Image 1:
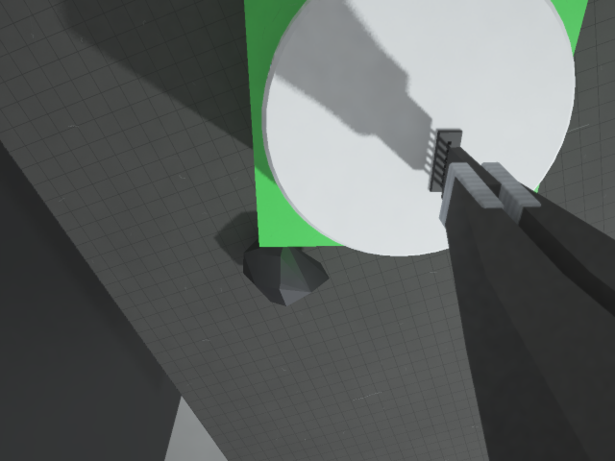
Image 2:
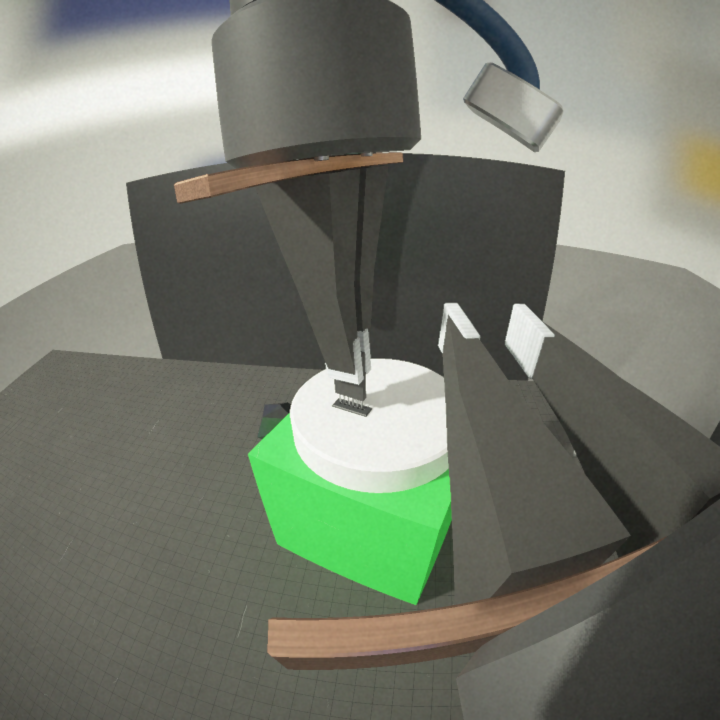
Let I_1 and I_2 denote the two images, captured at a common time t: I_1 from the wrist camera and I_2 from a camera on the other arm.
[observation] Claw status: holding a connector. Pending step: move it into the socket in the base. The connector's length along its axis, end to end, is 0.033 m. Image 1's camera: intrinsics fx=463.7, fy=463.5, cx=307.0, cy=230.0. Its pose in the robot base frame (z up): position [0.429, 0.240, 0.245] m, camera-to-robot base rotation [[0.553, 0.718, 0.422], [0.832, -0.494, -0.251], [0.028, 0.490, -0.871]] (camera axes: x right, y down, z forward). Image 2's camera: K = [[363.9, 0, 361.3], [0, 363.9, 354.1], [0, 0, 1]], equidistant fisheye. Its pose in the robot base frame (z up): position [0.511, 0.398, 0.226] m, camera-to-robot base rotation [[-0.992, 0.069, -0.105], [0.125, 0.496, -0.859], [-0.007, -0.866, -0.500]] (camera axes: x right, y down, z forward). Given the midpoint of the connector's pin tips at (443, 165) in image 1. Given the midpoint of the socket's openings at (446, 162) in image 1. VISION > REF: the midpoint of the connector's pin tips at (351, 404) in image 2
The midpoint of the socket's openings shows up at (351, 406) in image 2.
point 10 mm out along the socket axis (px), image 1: (456, 175)
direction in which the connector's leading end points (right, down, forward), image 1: [-0.07, -0.49, 0.87]
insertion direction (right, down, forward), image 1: [-0.03, -0.49, 0.87]
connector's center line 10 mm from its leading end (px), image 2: (350, 389)
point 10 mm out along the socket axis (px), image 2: (351, 390)
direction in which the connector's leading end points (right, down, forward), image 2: [0.03, 0.84, 0.54]
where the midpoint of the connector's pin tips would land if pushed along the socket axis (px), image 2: (351, 404)
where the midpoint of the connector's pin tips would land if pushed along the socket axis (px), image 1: (443, 165)

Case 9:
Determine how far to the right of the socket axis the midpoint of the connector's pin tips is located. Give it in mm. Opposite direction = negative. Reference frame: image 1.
-0.7

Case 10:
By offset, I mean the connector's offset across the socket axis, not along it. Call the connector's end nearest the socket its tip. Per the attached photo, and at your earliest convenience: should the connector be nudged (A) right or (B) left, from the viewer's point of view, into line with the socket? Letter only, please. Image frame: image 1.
A

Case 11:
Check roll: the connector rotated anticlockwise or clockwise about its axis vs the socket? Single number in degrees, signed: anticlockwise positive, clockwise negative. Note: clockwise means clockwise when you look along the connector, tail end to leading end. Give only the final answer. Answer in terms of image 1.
-0.7

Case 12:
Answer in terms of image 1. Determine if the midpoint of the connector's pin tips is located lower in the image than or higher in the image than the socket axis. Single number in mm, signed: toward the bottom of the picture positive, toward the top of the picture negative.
0.8

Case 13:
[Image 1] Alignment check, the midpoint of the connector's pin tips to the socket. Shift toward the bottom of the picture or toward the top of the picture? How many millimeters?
0.8 mm up

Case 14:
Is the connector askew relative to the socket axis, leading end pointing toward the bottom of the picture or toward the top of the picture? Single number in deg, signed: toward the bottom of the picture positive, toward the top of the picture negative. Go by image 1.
0.0
